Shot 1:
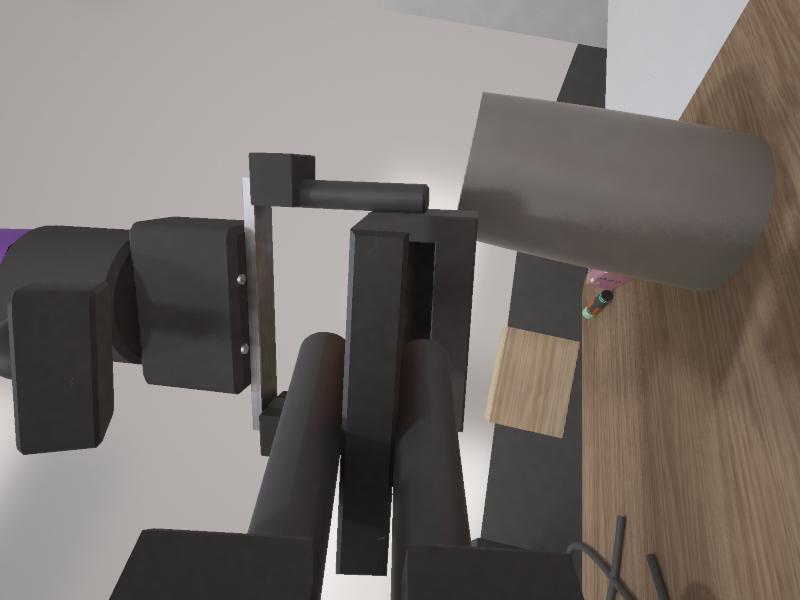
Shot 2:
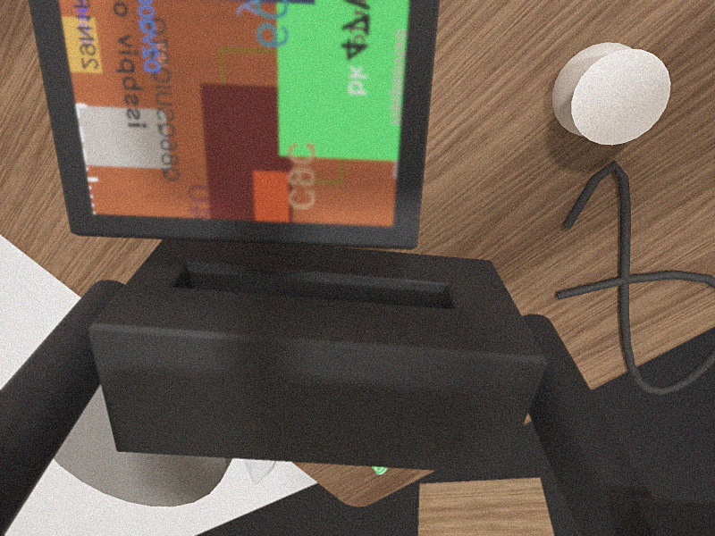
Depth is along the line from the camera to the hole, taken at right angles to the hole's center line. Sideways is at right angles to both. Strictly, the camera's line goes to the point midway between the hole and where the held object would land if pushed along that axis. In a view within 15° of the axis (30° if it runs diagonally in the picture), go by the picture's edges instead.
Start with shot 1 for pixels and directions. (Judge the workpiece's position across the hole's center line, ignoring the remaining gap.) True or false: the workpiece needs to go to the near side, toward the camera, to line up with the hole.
False
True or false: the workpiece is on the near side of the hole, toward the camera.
True
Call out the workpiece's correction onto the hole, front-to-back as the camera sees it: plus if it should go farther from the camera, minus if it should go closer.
+6.8 mm
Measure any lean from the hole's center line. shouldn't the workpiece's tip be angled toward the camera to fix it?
yes
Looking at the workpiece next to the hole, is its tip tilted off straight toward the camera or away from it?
Its tip is tilted off away from the camera.
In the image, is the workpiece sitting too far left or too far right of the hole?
Left
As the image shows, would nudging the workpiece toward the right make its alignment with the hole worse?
No
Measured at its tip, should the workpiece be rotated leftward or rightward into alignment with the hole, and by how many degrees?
Rightward, 7.1°
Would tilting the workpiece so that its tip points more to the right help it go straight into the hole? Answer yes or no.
yes
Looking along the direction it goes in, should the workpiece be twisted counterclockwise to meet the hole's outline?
Yes.
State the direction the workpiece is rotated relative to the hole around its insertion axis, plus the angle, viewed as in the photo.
clockwise, 1.5°
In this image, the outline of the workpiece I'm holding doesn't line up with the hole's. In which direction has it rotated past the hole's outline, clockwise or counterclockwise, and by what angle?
Clockwise, 1.5°.
